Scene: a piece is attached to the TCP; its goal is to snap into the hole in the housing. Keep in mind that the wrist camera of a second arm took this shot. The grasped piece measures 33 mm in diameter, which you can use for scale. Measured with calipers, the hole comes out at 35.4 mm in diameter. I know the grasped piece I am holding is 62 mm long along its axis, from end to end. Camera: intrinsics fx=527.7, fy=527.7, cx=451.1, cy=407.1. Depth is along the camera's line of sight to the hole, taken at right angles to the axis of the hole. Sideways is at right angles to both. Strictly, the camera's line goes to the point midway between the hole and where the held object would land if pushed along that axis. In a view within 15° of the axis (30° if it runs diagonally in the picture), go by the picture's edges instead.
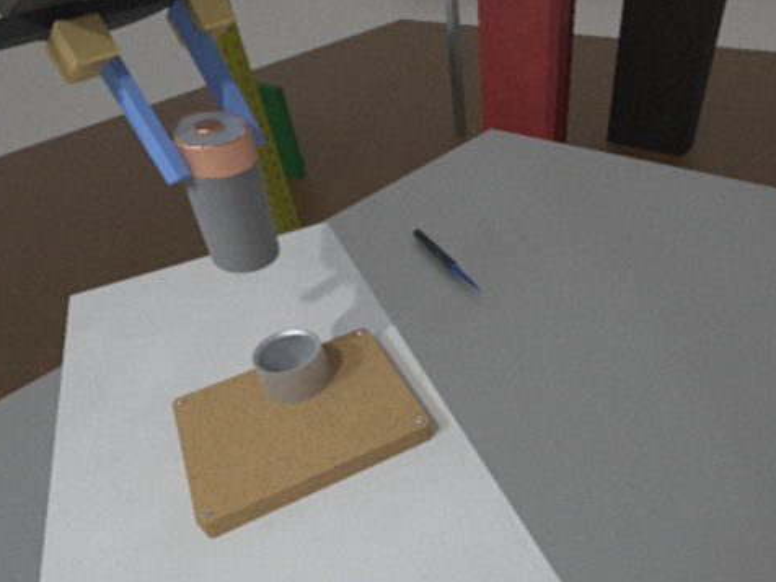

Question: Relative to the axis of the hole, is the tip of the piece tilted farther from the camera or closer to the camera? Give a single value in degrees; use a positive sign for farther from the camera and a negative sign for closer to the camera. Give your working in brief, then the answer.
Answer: If it were straight, the piece would be seen about 64° from end-on
It's seen about 56° from end-on
Its back end leans 64 - 56 = 8° closer to the camera, so its tip points farther from the camera
Answer: 8
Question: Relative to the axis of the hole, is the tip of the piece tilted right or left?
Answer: Left
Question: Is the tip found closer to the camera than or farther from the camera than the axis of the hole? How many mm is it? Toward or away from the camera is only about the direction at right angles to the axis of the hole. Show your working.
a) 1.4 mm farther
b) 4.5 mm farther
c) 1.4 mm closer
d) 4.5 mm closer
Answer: Tip at (246, 253), hole at (286, 350)
Gap along the axis ≈ 67.4 mm
Pushed straight in, it lands at (288, 354)
Its miss has a component of 4.5 px closer to the camera
Scale that way ≈ 1.01 px/mm
Offset = 4.5 / 1.01 = 4.5 mm
Answer: d
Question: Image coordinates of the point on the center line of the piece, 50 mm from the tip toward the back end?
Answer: (216, 154)
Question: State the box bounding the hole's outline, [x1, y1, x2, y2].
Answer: [257, 331, 315, 370]
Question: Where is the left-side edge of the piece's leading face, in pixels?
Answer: (212, 260)
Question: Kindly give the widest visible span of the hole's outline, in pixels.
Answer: 60 px
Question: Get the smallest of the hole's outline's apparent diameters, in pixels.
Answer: 35 px
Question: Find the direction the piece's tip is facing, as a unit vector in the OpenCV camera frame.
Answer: [-0.05, 0.61, 0.79]
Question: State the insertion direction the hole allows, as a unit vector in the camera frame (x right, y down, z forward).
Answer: [0.09, 0.68, 0.72]
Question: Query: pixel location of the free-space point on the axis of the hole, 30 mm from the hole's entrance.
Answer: (269, 309)
